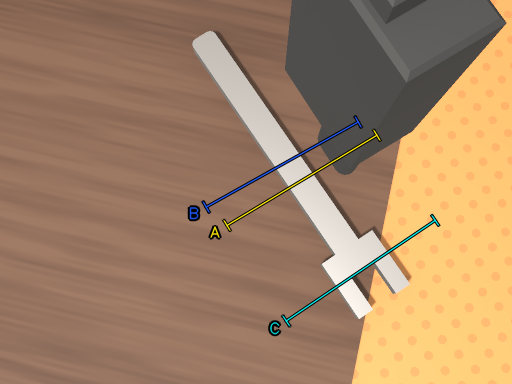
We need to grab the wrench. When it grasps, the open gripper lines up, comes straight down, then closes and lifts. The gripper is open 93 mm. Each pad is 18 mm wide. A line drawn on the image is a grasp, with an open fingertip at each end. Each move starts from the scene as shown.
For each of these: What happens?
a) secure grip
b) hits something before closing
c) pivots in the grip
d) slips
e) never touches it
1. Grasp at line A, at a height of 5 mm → a
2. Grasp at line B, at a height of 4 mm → a
